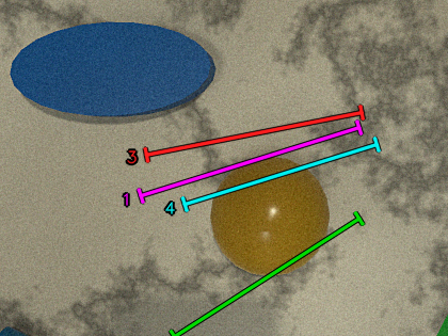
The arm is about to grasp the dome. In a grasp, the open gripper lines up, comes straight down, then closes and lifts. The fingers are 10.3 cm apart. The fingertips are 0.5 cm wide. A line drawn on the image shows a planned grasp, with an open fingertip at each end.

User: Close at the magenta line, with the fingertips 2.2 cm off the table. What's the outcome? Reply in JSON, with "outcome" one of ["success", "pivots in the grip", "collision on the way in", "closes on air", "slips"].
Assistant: {"outcome": "closes on air"}
